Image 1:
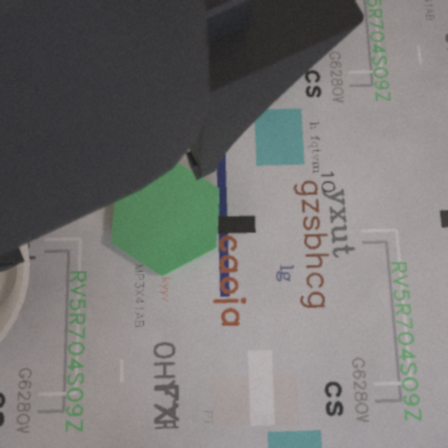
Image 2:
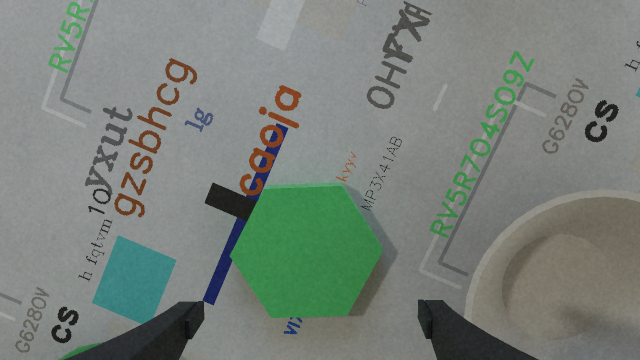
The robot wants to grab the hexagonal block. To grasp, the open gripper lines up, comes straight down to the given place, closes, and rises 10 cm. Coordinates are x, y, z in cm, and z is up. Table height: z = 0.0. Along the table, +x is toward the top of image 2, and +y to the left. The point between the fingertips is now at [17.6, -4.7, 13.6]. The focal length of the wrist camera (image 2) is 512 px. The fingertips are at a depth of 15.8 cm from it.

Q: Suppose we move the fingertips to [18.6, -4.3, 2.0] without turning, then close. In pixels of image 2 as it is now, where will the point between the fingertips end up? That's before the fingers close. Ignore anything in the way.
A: [313, 206]

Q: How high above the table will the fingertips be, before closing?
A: 2.0 cm

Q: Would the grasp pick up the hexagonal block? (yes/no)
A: no
